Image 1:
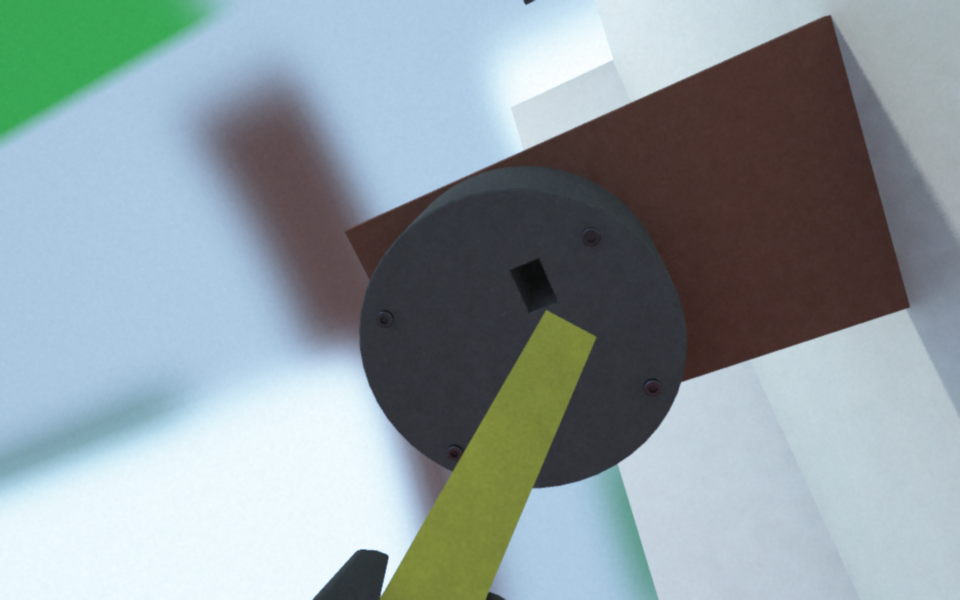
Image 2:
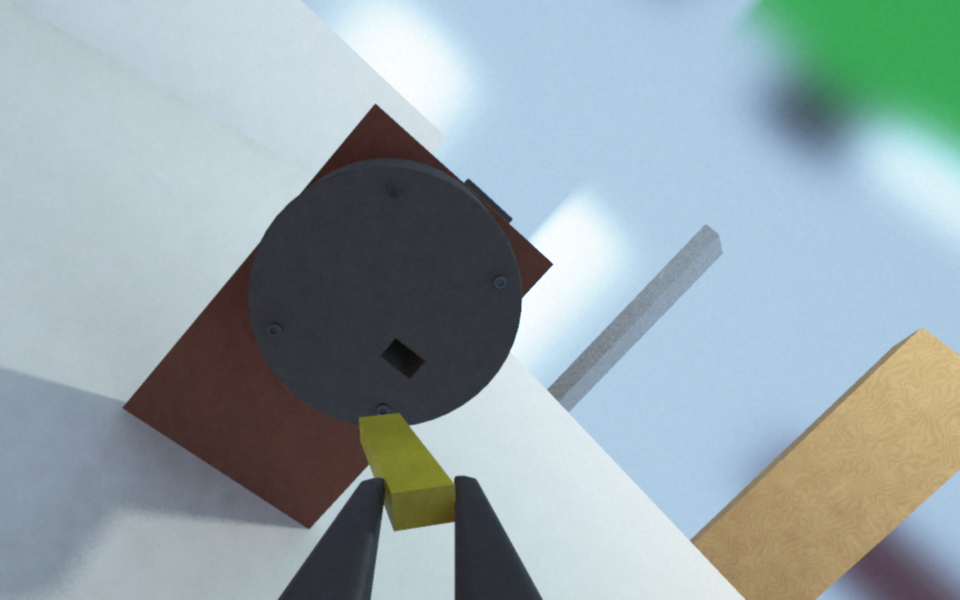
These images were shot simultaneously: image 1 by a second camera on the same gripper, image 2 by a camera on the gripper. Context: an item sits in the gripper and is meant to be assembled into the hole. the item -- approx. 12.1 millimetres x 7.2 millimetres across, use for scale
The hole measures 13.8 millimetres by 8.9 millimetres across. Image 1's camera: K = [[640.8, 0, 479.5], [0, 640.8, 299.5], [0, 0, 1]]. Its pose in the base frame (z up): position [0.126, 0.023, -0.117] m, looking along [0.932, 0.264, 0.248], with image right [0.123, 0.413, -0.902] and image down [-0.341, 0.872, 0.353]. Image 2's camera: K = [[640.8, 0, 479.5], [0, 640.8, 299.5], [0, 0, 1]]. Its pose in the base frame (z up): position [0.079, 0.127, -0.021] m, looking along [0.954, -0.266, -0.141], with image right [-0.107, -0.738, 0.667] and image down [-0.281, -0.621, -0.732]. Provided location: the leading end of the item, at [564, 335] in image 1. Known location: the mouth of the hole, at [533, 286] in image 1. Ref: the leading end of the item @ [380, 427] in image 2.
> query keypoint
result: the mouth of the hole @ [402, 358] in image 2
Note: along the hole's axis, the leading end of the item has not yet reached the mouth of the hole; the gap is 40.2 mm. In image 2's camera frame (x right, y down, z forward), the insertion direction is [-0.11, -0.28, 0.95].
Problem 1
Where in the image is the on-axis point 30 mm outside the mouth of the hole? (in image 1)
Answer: [528, 327]
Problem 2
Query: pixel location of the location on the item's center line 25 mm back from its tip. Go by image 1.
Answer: [529, 405]
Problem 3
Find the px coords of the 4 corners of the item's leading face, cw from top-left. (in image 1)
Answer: [546, 310], [596, 336], [582, 359], [534, 333]
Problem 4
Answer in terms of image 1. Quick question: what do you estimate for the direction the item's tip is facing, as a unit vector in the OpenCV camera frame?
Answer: [0.37, -0.48, 0.80]
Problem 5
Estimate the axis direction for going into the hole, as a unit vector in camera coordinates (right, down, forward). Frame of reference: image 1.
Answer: [0.12, -0.34, 0.93]
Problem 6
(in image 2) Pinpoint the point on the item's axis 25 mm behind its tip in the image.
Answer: [390, 446]
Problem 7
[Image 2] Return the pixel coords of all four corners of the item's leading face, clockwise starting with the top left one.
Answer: [358, 417], [399, 413], [400, 436], [360, 441]
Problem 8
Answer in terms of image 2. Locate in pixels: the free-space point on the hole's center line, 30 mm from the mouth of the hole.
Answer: [401, 393]
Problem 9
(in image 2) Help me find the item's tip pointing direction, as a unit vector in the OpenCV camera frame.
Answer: [-0.26, -0.01, 0.96]
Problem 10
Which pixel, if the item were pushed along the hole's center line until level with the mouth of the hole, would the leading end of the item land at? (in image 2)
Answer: [384, 374]
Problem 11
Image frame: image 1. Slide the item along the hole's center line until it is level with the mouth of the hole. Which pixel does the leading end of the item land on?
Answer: [564, 278]
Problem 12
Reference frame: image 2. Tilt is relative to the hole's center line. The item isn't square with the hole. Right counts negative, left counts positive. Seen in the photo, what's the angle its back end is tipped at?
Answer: -8°
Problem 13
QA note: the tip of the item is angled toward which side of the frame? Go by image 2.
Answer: Left
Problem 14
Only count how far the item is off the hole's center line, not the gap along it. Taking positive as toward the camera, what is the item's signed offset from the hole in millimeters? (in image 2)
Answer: -6.4 mm
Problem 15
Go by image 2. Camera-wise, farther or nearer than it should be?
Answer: Farther
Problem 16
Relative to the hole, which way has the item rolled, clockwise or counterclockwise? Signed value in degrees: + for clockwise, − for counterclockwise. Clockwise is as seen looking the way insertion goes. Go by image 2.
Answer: -43
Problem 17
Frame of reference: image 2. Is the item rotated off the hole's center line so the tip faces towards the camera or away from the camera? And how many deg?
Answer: 16° away
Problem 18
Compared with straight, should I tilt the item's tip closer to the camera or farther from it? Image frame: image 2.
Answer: Closer to the camera.
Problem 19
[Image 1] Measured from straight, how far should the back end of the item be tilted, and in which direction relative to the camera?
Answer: 11°, toward the camera
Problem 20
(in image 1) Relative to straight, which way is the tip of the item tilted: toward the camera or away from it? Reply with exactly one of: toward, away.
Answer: toward
